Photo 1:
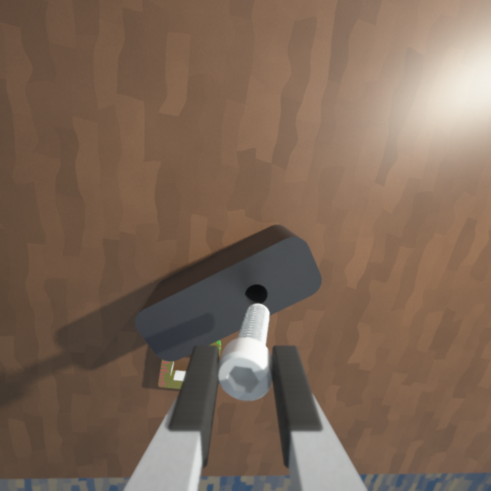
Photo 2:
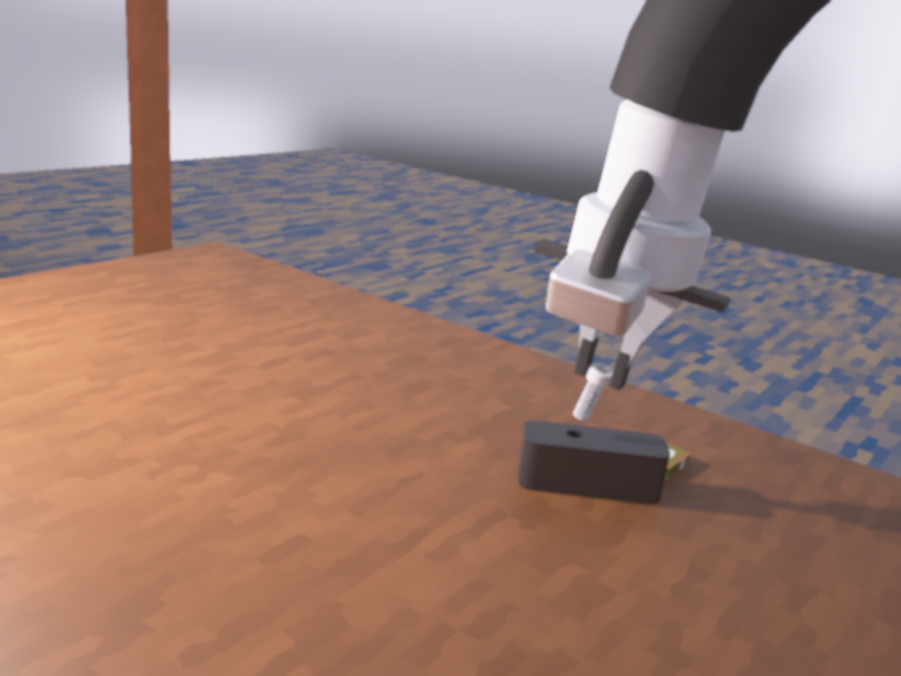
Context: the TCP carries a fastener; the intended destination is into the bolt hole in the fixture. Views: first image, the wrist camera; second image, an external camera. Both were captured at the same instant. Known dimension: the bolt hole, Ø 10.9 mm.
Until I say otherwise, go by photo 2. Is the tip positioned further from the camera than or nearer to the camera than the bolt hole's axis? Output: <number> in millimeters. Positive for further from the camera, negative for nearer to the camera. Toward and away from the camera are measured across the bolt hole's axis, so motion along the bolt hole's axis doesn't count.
2.3
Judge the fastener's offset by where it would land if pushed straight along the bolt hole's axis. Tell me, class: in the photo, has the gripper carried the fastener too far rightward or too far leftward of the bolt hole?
It has carried it too far rightward.
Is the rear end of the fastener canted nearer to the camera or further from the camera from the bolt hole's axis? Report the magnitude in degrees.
8° nearer
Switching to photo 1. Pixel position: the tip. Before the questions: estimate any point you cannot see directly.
x=258, y=313
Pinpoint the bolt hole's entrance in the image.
x=256, y=294
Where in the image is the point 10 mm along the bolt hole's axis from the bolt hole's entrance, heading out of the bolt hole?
x=259, y=306
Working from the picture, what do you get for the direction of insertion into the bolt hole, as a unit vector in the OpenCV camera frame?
[-0.09, -0.26, 0.96]
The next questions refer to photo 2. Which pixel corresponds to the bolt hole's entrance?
x=575, y=434
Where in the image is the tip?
x=580, y=415
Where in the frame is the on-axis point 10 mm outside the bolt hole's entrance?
x=577, y=419
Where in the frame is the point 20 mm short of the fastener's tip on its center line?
x=593, y=390
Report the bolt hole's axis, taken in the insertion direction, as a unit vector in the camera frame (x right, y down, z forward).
[-0.10, 0.93, 0.36]
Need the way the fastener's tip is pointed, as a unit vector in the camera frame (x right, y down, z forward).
[-0.29, 0.81, 0.51]
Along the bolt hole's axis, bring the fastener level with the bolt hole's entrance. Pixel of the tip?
x=577, y=432
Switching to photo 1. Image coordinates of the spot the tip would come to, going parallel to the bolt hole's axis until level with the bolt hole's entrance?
x=254, y=300
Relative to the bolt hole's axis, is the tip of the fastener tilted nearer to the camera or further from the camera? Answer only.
further
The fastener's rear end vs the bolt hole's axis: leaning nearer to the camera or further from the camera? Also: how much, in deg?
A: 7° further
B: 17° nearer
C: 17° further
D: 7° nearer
D
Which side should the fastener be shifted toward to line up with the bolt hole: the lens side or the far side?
the lens side
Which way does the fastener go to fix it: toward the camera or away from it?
Toward the camera, 2.4 mm.
